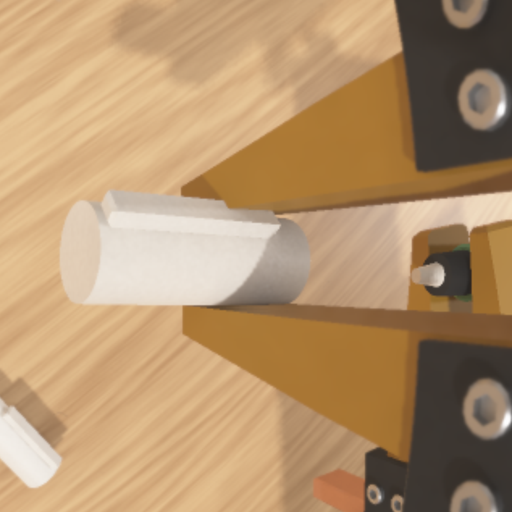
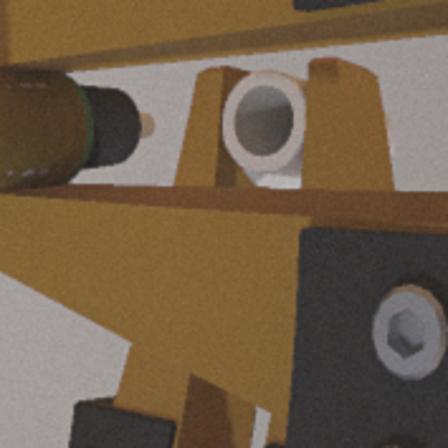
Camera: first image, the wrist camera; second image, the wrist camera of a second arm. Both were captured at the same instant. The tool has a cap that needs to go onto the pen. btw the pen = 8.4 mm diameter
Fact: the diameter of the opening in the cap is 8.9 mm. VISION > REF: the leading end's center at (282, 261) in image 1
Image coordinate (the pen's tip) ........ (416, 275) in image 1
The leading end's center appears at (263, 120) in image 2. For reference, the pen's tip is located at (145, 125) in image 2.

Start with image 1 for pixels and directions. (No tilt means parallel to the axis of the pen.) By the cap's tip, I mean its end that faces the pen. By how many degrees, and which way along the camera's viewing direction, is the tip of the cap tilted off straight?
7° away from the camera
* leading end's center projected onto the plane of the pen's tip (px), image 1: (415, 257)
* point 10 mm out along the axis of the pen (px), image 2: (199, 123)
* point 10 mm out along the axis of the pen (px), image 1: (376, 278)
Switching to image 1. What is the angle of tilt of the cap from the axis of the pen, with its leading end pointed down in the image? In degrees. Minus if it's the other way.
+3
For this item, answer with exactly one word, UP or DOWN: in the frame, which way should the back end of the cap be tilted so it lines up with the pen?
DOWN
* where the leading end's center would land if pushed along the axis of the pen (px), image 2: (122, 125)
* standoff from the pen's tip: 2.96 cm
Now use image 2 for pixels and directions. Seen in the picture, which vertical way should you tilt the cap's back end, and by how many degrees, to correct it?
Up, 7°
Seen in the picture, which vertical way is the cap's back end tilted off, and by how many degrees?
Down, 7°
